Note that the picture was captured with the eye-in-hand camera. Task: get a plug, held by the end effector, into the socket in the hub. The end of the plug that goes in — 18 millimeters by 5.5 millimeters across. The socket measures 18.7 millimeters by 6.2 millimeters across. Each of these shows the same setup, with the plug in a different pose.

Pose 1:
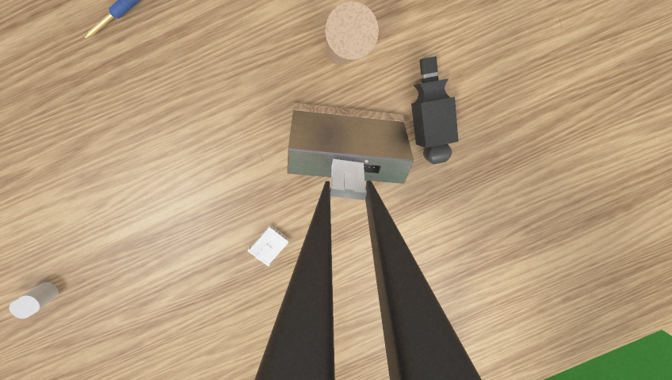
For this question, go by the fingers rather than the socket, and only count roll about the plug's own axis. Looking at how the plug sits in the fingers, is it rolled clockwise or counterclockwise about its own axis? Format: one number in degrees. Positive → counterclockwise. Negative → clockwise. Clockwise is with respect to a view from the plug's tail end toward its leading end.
-9
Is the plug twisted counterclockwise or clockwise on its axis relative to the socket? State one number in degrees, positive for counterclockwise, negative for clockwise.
-2
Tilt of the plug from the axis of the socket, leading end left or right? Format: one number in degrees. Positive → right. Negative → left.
2

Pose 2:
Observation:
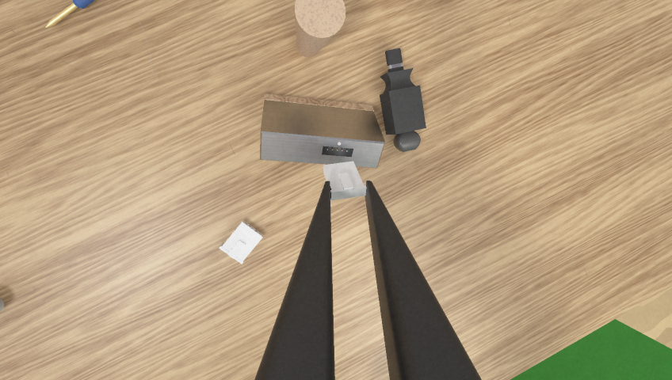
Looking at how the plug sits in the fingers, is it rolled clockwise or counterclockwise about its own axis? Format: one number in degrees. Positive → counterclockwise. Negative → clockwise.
0
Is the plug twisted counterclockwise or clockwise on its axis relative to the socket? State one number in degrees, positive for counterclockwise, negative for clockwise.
9
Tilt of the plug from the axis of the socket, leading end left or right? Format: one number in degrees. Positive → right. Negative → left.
-7

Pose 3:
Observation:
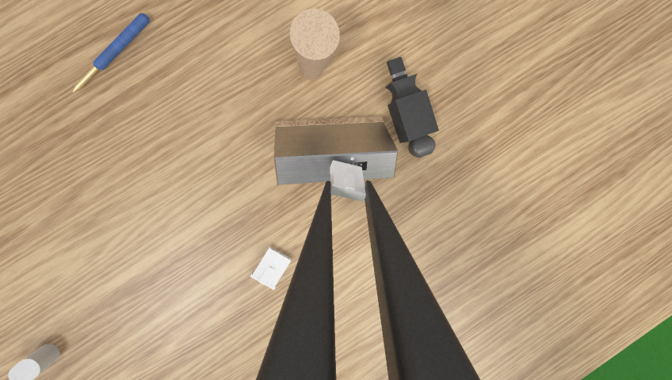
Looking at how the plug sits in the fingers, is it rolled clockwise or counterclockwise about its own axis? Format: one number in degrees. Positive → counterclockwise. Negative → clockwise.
-17
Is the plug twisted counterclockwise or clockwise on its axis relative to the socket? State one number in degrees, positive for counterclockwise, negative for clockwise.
-17
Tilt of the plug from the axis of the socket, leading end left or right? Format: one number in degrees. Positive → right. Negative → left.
6

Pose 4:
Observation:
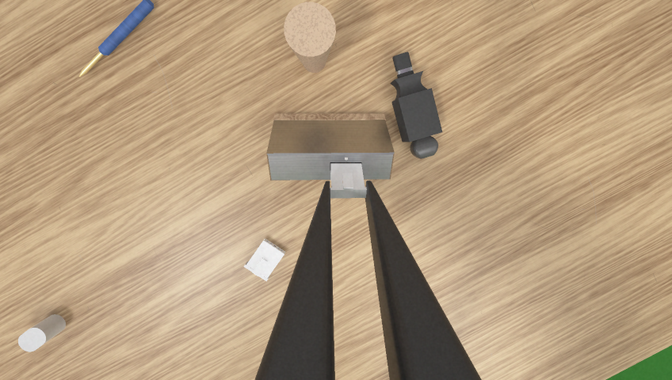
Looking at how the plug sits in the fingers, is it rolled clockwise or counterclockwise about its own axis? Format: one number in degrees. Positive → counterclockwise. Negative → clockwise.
0
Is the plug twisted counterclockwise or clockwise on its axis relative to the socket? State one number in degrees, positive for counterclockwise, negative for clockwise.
0
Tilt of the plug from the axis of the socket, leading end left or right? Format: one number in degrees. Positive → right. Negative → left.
0

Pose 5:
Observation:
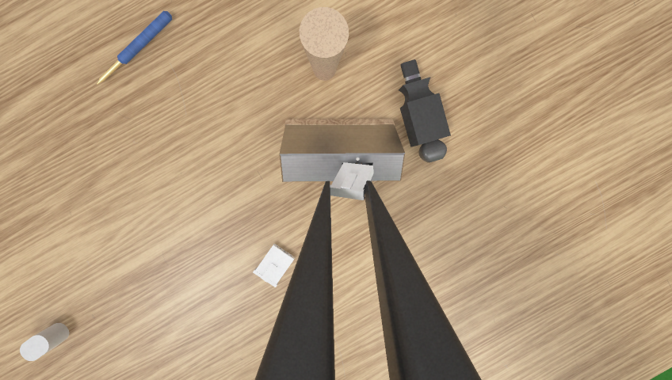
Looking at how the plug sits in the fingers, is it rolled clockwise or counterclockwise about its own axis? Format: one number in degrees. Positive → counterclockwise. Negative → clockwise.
7
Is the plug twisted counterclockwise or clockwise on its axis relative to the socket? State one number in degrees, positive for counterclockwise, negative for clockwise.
6
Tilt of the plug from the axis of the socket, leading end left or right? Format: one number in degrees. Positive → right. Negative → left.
21
